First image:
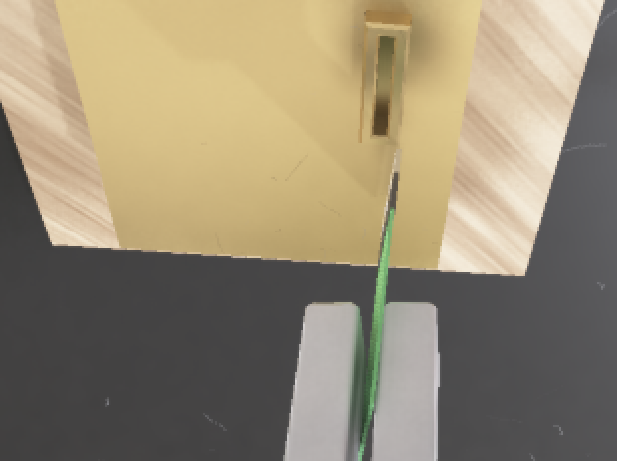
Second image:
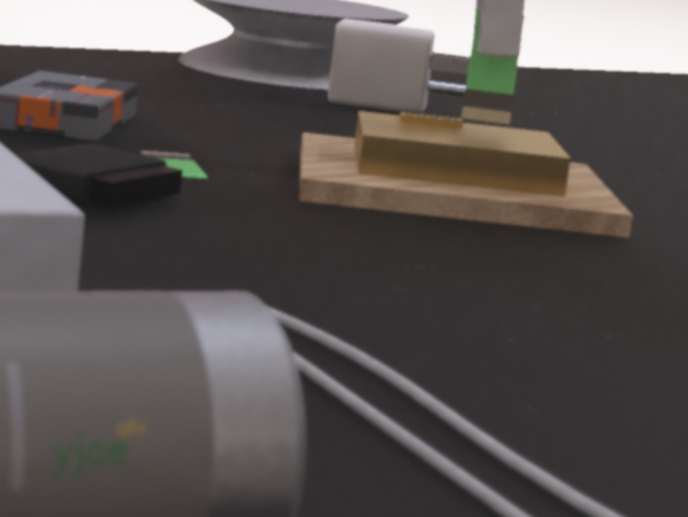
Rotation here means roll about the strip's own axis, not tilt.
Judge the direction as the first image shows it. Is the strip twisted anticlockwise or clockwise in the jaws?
Clockwise

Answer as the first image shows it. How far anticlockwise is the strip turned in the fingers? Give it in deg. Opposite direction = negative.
-10

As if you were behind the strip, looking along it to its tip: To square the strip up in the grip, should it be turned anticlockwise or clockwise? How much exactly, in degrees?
10° anticlockwise

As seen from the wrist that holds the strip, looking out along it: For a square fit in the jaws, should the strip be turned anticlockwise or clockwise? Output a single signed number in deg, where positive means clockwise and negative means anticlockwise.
-10
